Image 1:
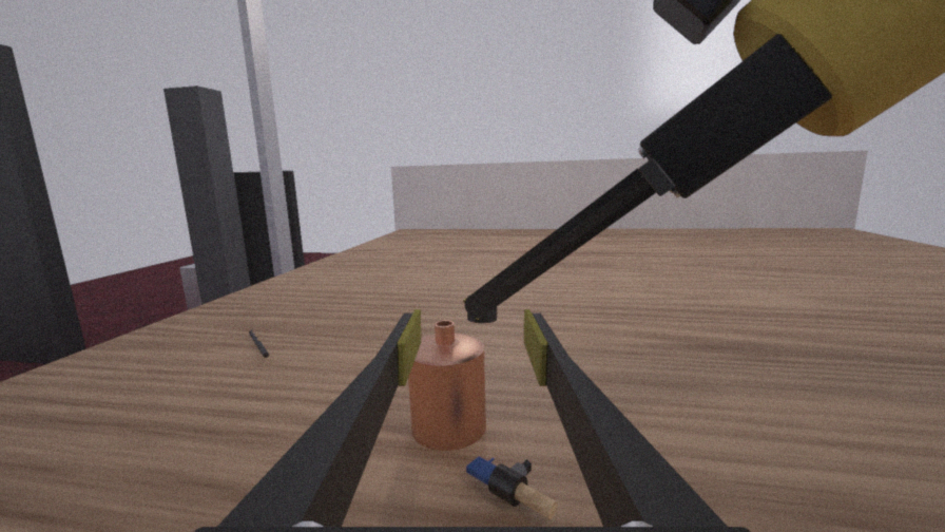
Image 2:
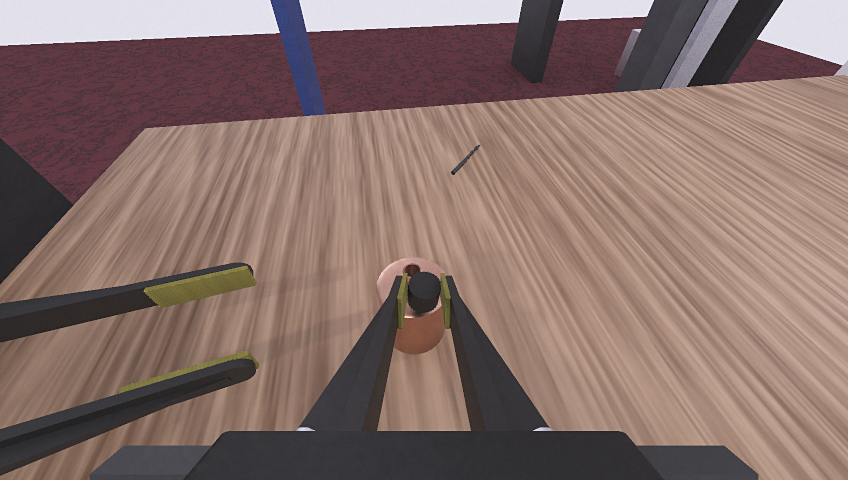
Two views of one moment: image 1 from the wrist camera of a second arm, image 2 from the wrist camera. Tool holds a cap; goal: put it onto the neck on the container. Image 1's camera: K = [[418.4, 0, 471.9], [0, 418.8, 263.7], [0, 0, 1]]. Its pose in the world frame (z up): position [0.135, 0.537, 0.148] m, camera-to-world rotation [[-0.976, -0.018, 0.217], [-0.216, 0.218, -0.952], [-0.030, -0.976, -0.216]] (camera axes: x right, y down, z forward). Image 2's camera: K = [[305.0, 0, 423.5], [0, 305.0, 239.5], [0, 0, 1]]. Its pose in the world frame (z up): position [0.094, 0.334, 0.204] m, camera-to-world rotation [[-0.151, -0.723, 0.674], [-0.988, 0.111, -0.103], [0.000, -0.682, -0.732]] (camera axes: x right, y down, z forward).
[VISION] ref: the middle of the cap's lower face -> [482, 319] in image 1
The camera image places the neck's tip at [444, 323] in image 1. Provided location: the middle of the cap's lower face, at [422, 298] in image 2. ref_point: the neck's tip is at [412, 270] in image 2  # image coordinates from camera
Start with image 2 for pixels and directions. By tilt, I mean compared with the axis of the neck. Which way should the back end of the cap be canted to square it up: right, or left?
It should be canted left.
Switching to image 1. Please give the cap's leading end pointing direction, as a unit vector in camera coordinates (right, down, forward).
[0.00, 0.99, 0.13]
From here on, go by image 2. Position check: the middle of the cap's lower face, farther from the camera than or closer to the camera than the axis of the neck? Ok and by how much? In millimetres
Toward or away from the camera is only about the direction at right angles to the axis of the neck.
Closer, 20.7 mm
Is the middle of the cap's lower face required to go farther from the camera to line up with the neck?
Yes
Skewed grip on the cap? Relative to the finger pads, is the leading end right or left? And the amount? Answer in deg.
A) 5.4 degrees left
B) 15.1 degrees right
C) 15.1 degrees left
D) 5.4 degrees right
A
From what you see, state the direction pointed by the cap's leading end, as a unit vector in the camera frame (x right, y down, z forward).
[-0.09, 0.68, 0.73]
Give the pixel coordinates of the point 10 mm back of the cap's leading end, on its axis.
[424, 288]
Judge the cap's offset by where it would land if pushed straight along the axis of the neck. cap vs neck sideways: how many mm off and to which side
5.2 mm, right
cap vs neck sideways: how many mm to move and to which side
5.2 mm, left
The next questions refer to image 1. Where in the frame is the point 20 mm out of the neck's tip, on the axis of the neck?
[442, 289]
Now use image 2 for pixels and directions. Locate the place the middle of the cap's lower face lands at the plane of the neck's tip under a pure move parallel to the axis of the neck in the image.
[422, 301]
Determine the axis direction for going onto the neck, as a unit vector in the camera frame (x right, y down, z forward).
[0.00, 0.68, 0.73]
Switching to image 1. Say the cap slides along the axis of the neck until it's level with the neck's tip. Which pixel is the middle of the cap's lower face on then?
[482, 323]
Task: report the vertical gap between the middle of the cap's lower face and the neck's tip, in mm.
2.5 mm
